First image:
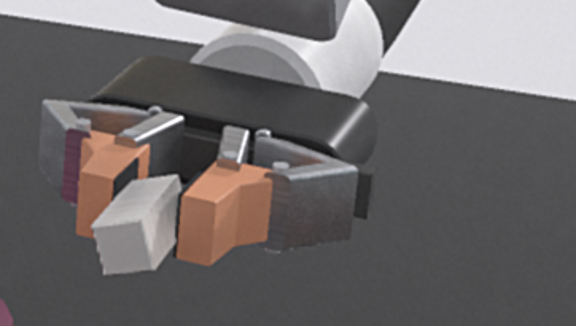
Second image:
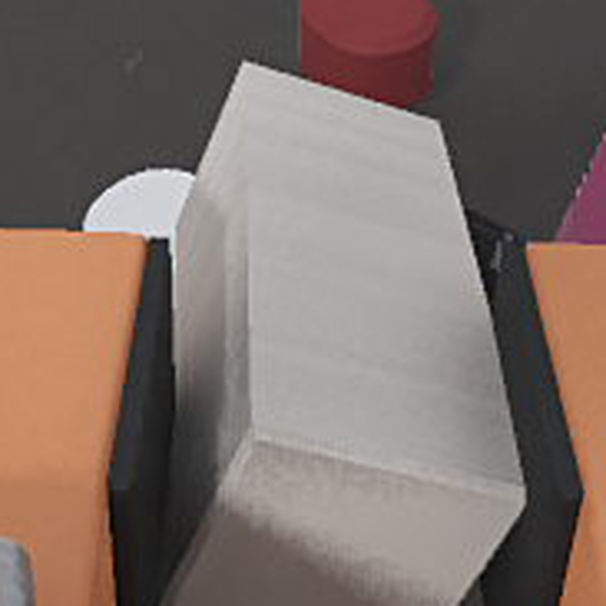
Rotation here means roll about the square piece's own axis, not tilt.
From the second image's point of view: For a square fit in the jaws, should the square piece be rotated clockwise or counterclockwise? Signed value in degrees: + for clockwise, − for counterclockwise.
-19
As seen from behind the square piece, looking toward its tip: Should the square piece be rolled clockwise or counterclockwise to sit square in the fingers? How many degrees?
Counterclockwise, 19 degrees
